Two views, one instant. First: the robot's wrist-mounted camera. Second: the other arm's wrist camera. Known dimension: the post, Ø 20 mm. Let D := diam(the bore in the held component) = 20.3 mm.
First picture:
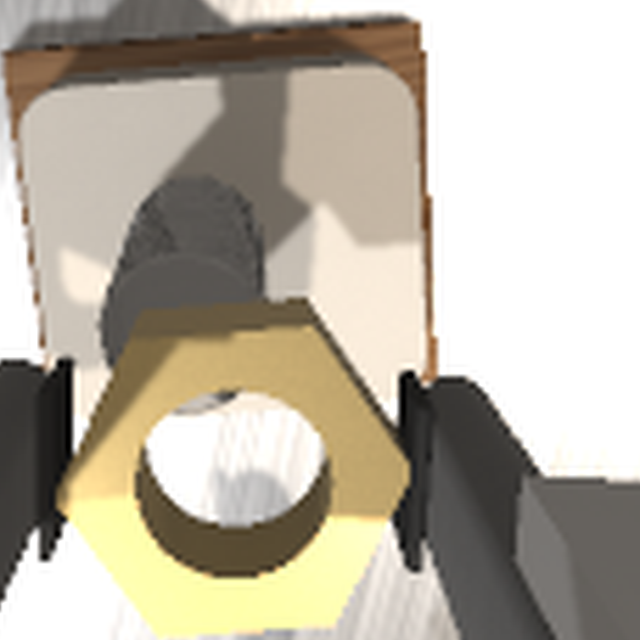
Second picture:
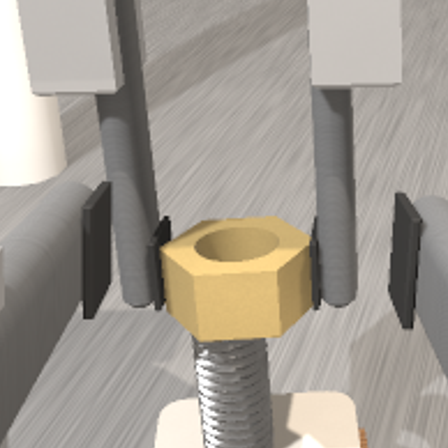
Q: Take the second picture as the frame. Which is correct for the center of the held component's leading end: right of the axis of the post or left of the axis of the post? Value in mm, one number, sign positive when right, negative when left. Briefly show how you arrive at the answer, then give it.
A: Leading end at [242, 307], post at [225, 295]
Gap along the axis ≈ 3.8 mm
Pushed straight on, it lands at [243, 320]
Its miss has a component of 15.8 px right
Scale that way ≈ 4.0 px/mm
Offset = 15.8 / 4.0 = 4.0 mm
Answer: +4.0
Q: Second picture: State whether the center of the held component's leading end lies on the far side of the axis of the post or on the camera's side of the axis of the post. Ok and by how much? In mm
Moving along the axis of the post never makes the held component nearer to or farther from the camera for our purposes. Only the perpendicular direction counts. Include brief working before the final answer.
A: The second picture: leading end at [242, 307], post at [225, 295]
The first picture: leading end at [235, 441], post at [184, 335]
Let g be the gap along the axis, d the offset away from the second picture's camera, and s the offset to the right in the second picture
s ≈ 3.9 mm
In the second picture it looks -3.2 mm out along the axis: 0.85 g + 0.53 d - 0.01 s = -3.2
In the first picture it looks 11.3 mm out along the axis: 0.28 g - 0.92 d - 0.27 s = 11.3
Solving: g = 3.9 mm, d = -12.2 mm
Answer: camera's side, 12.2 mm
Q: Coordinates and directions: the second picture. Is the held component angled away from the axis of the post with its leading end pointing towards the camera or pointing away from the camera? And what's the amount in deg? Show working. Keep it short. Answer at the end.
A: Leading end at [242, 307]
10 mm back along its center line: [239, 270]
If it were straight, that would be at [239, 272]
The difference has a component of 1.8 px away from the camera
At about 2.11 px/mm, that's 1.8 / 2.11 = 0.9 mm
Its rear end leans asin(0.9 / 10) = 5° that way, so its leading end points towards the camera
Answer: towards, 5°
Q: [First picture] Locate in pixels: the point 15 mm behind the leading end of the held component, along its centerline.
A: [234, 480]
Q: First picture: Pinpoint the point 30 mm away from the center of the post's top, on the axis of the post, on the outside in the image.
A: [174, 426]
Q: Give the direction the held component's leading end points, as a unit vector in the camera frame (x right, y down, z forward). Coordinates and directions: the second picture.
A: [0.05, 0.93, 0.37]
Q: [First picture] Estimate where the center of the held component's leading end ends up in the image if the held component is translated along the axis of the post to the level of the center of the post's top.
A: [235, 429]
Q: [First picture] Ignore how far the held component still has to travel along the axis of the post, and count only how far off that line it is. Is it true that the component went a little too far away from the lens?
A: Yes
